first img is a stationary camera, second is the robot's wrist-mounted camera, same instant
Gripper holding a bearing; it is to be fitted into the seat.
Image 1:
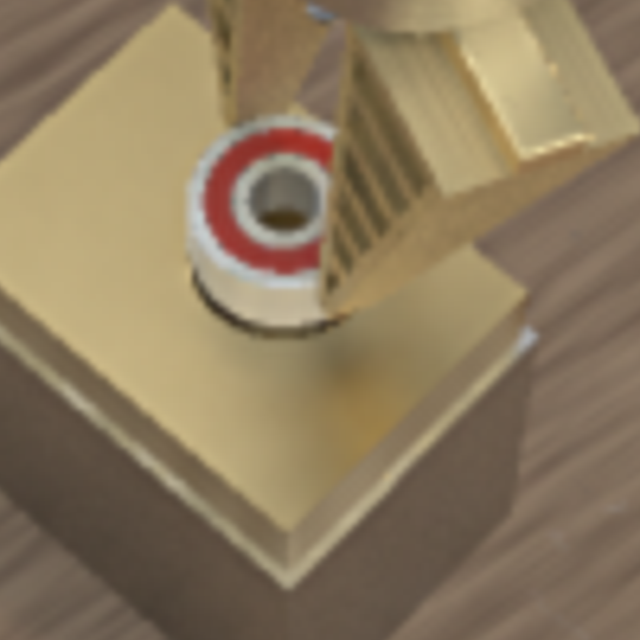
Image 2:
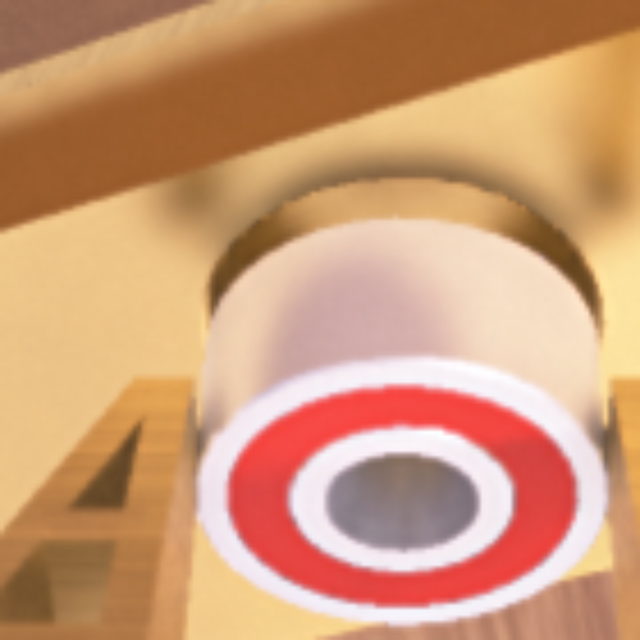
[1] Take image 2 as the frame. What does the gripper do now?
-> It's lined up and straight, so guide it straight in.
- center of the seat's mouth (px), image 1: (284, 250)
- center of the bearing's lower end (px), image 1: (284, 240)
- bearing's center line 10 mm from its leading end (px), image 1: (284, 214)
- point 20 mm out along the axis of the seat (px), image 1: (284, 198)
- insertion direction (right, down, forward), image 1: [0.01, 0.38, 0.93]
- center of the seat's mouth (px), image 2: (402, 329)
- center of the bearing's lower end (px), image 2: (402, 362)
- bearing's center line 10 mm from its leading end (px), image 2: (402, 451)
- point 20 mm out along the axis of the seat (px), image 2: (402, 508)
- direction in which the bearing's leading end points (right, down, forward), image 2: [0.00, -0.76, 0.65]
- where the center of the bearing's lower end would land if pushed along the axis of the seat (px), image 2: (402, 329)
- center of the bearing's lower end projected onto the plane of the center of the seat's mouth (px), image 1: (284, 250)
